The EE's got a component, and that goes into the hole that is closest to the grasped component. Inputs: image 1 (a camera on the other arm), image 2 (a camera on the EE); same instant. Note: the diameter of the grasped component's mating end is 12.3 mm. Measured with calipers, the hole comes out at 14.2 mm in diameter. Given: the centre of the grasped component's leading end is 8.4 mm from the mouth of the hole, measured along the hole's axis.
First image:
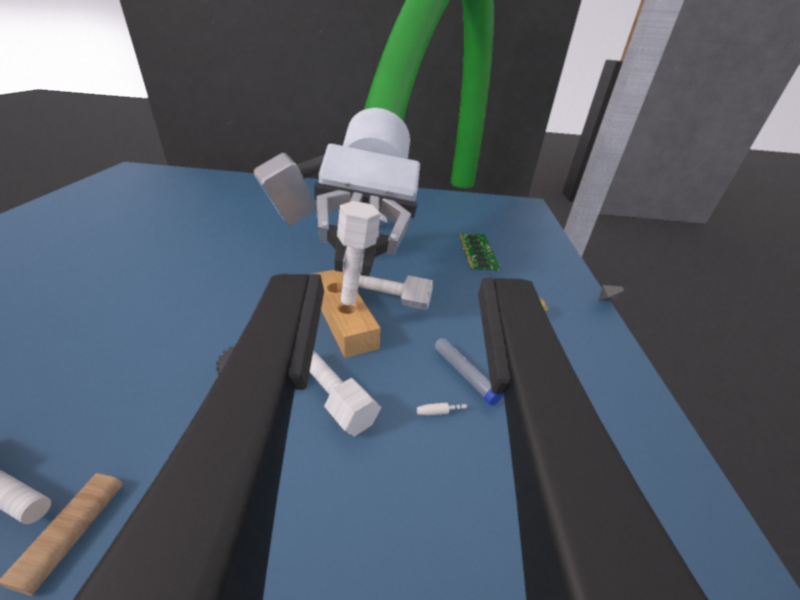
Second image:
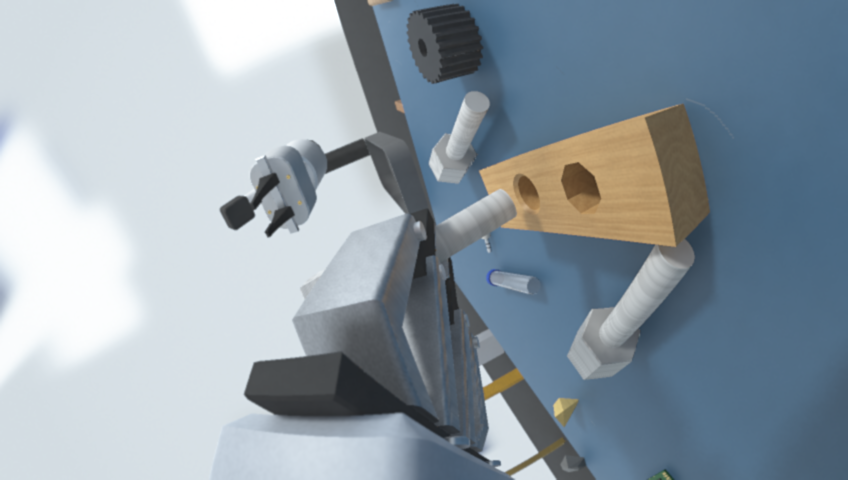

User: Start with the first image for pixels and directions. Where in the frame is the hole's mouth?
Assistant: (347, 307)
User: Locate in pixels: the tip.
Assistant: (348, 300)
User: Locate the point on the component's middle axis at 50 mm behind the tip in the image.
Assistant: (355, 247)
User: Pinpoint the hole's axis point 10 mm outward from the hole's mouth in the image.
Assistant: (347, 298)
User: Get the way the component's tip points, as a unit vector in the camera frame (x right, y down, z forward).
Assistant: [-0.18, 0.79, 0.58]
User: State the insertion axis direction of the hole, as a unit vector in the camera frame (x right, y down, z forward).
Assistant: [-0.06, 0.80, 0.59]
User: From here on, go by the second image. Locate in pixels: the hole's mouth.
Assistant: (526, 194)
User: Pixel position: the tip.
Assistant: (506, 203)
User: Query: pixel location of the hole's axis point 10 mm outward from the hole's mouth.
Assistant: (505, 203)
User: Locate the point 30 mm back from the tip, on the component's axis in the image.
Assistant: (439, 243)
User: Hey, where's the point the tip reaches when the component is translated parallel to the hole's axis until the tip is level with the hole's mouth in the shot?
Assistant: (524, 195)
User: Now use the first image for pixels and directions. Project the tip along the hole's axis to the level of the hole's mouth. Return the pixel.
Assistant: (348, 308)
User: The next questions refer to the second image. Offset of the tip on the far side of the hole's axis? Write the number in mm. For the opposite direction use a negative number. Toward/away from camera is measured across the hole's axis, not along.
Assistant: 1.7
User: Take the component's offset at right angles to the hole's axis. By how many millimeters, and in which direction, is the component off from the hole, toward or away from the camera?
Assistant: 1.7 mm away from the camera
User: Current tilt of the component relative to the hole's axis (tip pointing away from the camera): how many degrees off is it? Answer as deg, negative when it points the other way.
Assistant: -4
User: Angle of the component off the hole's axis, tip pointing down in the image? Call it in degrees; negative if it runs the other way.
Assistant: -6
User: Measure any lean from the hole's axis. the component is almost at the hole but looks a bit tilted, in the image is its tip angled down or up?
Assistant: its tip is angled up.
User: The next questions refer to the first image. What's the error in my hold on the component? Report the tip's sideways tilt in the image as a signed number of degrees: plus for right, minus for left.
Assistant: -7°
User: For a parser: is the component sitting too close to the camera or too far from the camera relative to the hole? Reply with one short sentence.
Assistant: It is too close to the camera.
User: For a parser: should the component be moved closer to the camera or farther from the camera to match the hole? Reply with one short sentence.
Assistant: It should be moved farther from the camera.
